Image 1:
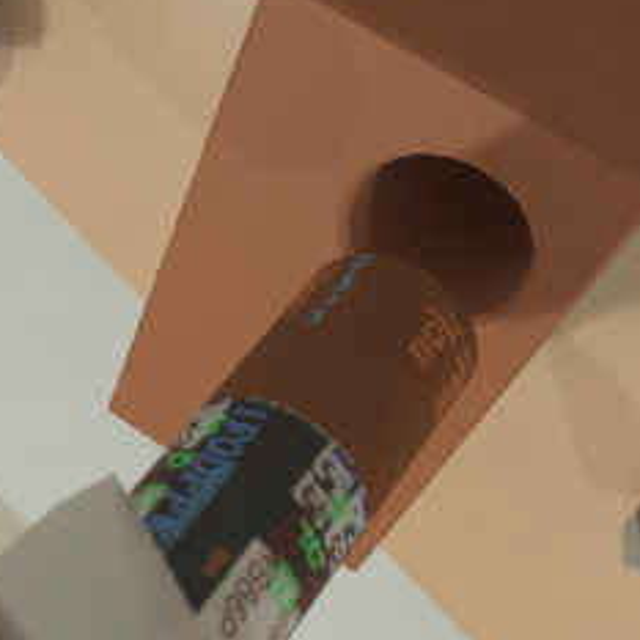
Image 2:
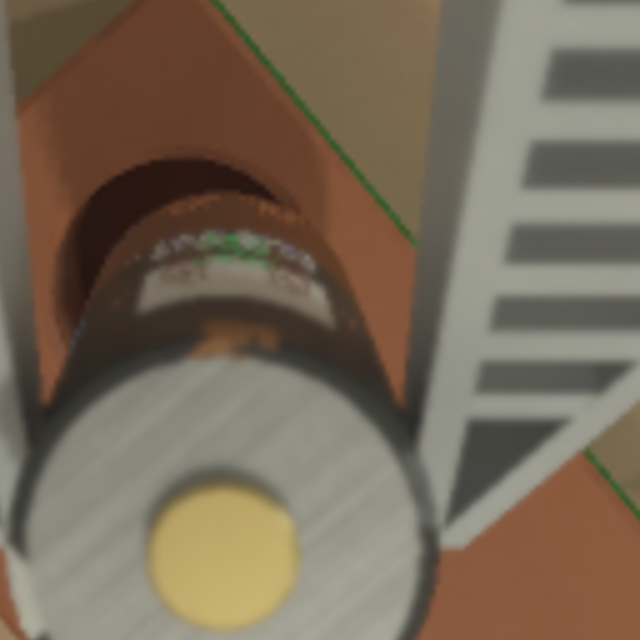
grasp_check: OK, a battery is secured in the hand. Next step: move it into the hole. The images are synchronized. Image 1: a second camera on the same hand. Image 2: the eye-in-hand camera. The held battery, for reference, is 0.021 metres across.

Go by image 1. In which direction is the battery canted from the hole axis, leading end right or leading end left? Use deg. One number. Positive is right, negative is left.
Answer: 1
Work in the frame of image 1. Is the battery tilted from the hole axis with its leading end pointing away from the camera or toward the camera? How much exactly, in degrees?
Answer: toward, 1 degree
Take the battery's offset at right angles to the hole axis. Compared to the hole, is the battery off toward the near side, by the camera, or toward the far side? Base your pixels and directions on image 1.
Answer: Toward the far side, 3.1 mm.
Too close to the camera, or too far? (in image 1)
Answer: Too far.
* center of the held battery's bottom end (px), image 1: (388, 330)
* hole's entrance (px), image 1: (433, 244)
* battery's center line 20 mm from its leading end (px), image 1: (303, 440)
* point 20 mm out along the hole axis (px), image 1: (358, 345)
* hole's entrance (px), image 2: (182, 292)
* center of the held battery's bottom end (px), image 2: (222, 327)
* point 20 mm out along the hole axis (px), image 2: (179, 320)
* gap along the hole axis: 12.4 mm
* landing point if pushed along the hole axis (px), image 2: (222, 310)
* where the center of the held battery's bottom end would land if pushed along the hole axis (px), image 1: (432, 269)
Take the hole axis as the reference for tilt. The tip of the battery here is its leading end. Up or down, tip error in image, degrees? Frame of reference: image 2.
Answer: Up 2°
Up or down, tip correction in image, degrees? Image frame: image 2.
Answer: Down 2°
